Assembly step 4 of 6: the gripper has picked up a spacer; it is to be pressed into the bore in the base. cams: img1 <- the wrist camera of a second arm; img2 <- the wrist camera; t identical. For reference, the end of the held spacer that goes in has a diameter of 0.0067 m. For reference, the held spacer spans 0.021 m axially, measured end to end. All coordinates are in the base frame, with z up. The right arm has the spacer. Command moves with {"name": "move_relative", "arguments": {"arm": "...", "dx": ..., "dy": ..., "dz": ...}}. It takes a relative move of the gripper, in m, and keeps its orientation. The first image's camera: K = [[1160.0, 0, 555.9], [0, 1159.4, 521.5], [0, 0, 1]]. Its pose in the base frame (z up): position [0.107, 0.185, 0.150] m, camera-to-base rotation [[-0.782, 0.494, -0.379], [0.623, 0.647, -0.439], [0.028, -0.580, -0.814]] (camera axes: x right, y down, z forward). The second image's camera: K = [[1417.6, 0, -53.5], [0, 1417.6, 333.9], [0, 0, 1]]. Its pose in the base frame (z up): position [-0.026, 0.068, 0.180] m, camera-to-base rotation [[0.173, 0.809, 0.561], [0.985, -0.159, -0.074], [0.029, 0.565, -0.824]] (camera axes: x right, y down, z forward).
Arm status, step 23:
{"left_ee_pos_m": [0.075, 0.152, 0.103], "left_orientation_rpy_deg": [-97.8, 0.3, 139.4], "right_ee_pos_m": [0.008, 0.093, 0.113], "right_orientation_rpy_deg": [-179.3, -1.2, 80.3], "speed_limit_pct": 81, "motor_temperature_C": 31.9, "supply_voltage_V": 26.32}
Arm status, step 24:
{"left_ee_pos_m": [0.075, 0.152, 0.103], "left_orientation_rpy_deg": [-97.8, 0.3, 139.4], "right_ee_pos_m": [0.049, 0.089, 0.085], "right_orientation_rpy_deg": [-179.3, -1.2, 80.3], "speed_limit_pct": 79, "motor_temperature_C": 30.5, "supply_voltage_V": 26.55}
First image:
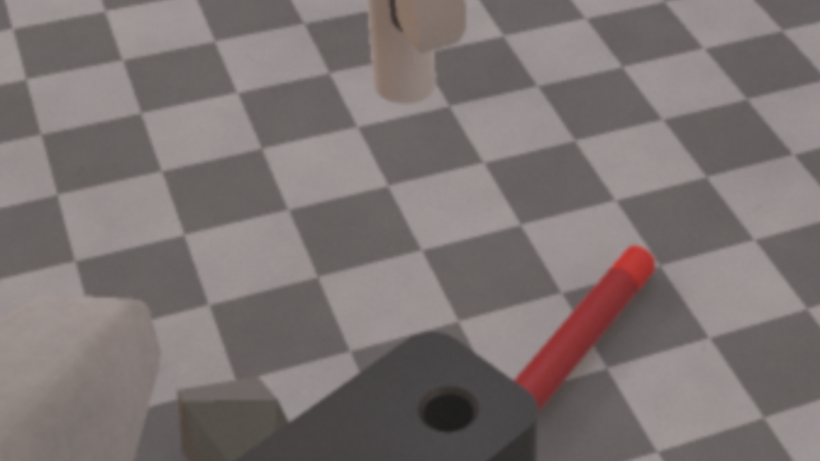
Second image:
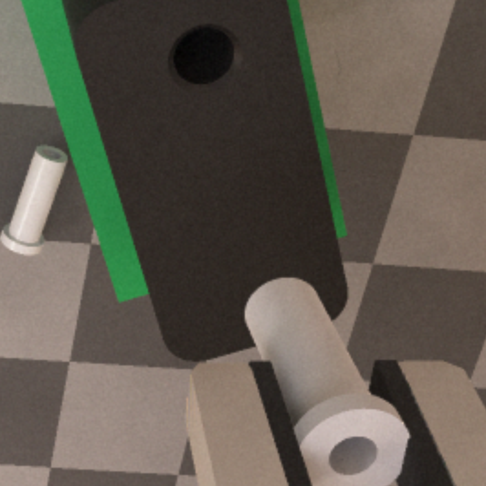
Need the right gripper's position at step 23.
[0.008, 0.093, 0.113]
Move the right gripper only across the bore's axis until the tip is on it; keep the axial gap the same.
{"name": "move_relative", "arguments": {"arm": "right", "dx": -0.001, "dy": 0.002, "dz": 0.000}}
